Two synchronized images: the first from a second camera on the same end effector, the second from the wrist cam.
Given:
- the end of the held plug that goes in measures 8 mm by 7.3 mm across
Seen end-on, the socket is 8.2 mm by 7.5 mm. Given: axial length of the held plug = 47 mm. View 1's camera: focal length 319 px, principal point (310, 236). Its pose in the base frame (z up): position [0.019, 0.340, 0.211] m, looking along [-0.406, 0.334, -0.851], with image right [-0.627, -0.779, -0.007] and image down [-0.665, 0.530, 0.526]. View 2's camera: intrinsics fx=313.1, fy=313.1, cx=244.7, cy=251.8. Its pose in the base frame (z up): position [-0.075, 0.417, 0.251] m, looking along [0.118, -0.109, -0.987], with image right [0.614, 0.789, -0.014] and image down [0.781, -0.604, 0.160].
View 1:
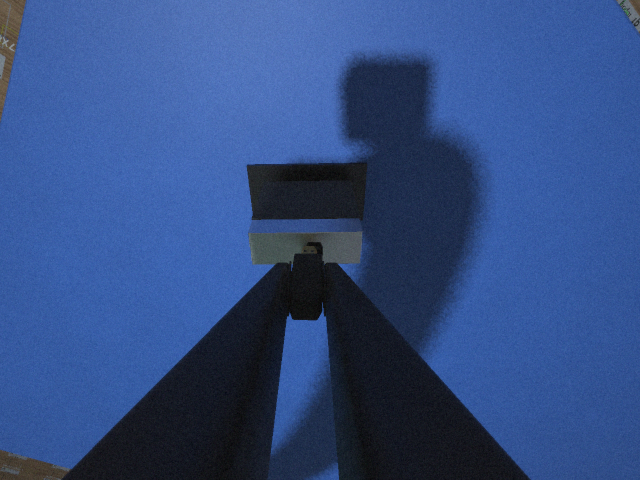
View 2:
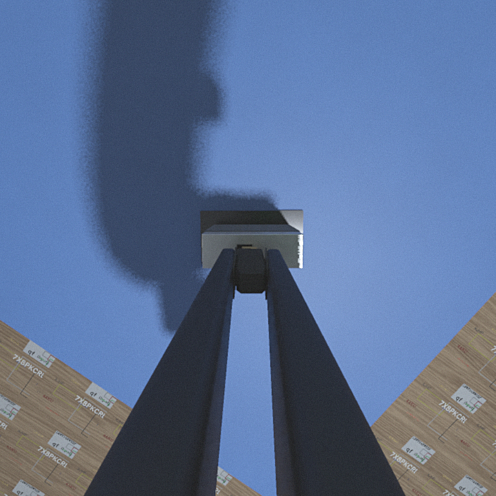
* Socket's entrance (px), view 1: (314, 248)
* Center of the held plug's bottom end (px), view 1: (309, 252)
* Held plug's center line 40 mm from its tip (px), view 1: (305, 299)
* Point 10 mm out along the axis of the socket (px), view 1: (314, 260)
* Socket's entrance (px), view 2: (244, 251)
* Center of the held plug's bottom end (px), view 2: (249, 252)
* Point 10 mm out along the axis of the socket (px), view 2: (244, 254)
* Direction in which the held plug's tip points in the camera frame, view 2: [-0.01, -0.27, 0.96]
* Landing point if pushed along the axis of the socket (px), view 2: (249, 251)
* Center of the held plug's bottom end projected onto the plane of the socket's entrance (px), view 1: (309, 248)
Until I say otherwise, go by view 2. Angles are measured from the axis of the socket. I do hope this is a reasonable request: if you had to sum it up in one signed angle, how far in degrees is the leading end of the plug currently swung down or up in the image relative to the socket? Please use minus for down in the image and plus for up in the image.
+7°
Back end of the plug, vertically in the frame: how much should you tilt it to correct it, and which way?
7°, up
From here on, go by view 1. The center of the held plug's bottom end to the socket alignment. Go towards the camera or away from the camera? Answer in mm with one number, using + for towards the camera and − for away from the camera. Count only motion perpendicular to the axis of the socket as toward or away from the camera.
0
